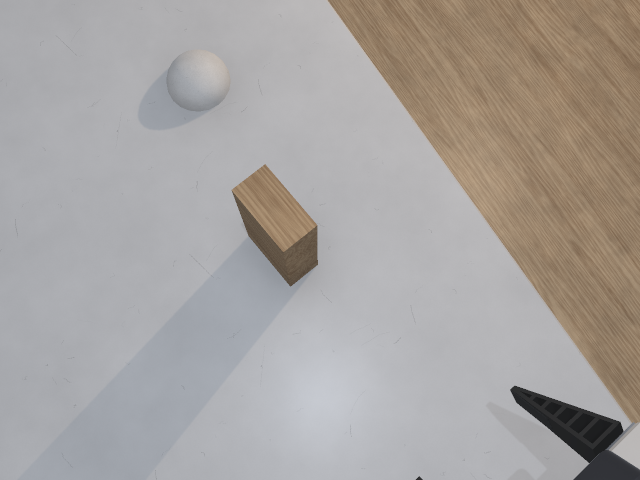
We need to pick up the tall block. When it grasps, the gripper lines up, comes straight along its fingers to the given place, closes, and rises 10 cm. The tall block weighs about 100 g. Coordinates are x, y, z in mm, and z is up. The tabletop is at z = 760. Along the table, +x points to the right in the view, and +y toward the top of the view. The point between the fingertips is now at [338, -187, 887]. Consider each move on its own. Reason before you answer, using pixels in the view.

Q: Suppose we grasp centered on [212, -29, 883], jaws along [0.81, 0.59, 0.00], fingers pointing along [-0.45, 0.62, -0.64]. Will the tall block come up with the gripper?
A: Open fingertips: [209, 212] and [302, 148]
Their height above the table: 123 mm
Way in: clear.
The fingers overlap it by 1 mm from their tips.
They meet a corner or a slope.
That's too steep for friction to hold.
Answer: No

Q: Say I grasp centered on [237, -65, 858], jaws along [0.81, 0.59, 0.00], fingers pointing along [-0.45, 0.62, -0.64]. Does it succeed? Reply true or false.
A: Open fingertips: [252, 277] and [341, 214]
Their height above the table: 98 mm
Way in: clear.
The fingers overlap it by 9 mm from their tips.
Width at the pads: 27 mm
Once gripped, the pads press on it head-on.
Weight: about 100 g
Center of mass: [279, 231]
The pads can hold that.
Answer: true

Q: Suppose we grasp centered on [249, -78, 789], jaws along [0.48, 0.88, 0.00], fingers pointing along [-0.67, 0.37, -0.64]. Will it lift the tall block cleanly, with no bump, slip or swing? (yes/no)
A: Open fingertips: [292, 326] and [338, 242]
Their height above the table: 29 mm
Way in: clear.
Between the pads: nothing. They close 7 mm short of it.
Answer: no

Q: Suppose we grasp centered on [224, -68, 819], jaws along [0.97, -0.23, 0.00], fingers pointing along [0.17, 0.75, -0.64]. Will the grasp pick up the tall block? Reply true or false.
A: Open fingertips: [230, 250] and [329, 273]
Their height above the table: 59 mm
Way in: clear.
The fingers overlap it by 12 mm from their tips.
They meet a corner or a slope.
That's too steep for friction to hold.
Answer: false
